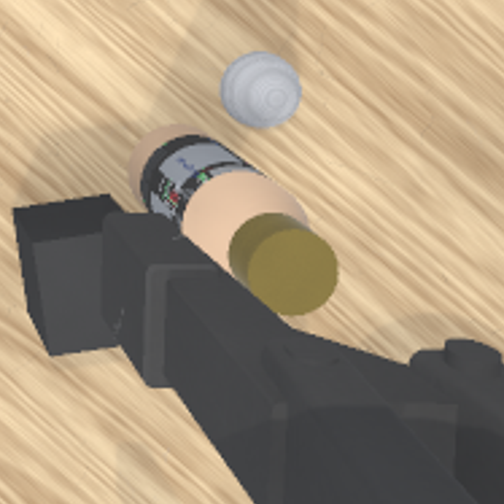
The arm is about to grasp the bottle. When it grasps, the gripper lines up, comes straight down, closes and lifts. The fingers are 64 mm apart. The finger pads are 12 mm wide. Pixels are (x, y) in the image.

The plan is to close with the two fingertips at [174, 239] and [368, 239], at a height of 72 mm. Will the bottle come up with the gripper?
Yes.
